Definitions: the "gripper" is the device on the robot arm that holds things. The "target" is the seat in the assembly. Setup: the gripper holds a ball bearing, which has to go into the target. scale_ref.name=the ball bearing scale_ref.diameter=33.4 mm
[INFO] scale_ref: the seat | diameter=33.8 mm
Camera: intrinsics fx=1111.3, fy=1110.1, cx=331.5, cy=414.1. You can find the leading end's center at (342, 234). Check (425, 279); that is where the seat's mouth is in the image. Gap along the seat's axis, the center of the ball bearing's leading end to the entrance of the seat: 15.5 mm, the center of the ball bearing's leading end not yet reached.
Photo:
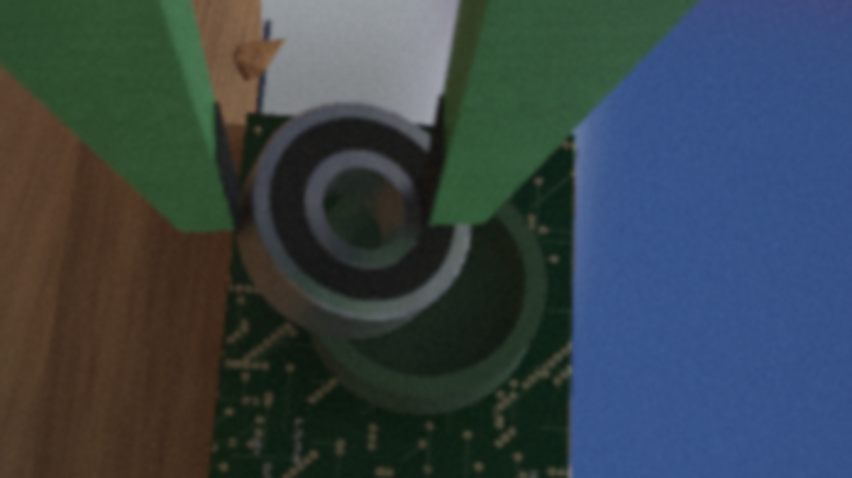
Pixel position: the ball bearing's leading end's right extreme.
(443, 257)
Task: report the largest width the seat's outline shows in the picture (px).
203
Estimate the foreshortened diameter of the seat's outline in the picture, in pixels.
188
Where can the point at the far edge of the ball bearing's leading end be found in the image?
(354, 136)
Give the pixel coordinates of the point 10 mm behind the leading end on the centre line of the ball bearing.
(363, 209)
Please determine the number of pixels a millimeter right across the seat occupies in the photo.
6.0
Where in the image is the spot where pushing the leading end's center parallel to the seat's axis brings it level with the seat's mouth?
(342, 272)
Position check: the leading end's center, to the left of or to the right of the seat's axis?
left
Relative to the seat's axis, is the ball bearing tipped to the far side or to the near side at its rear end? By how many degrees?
0.1 deg to the near side
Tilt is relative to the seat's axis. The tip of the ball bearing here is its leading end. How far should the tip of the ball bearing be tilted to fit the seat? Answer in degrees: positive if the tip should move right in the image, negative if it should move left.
+17.2°
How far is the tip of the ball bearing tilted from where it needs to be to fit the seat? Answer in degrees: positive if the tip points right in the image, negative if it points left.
-17.2°
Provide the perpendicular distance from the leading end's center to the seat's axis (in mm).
13.9
